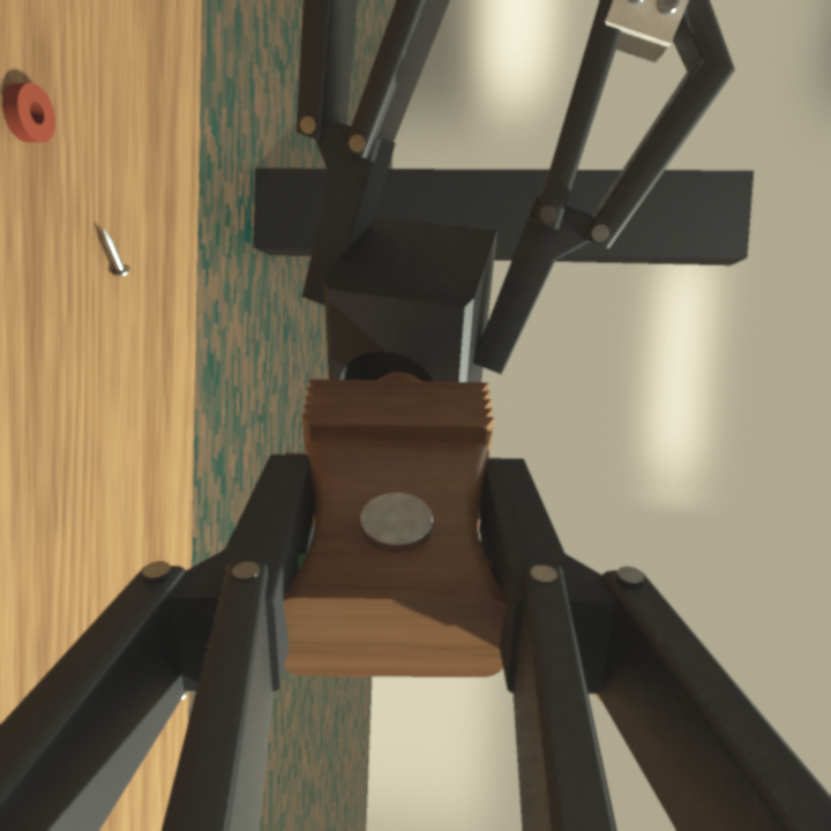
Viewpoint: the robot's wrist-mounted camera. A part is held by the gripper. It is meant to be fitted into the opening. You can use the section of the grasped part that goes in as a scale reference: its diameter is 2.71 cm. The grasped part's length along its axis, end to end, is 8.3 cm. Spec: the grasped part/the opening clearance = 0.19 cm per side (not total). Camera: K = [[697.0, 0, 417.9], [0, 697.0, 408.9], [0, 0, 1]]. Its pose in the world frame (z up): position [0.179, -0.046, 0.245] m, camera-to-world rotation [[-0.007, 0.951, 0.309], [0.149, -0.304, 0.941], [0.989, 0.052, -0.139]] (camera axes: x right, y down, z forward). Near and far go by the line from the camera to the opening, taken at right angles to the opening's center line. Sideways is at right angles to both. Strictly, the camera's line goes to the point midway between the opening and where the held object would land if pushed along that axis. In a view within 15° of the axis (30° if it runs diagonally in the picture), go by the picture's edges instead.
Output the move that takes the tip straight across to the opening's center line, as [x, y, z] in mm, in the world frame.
[4.1, 1.6, -4.2]
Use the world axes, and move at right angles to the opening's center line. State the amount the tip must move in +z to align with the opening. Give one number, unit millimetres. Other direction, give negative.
-4.2
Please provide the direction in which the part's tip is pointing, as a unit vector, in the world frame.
[-0.32, 0.93, -0.15]
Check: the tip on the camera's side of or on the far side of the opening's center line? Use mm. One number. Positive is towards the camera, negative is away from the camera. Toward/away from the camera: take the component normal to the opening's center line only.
5.7
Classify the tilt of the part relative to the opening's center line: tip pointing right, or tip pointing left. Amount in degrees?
Left, 13°
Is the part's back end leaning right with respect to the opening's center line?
Yes
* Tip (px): (398, 392)
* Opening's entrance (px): (388, 396)
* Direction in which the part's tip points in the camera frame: [-0.01, -0.60, 0.80]
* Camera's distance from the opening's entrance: 20.7 cm
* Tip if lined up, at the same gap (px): (385, 403)
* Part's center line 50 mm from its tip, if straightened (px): (347, 512)
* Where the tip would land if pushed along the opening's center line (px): (402, 385)
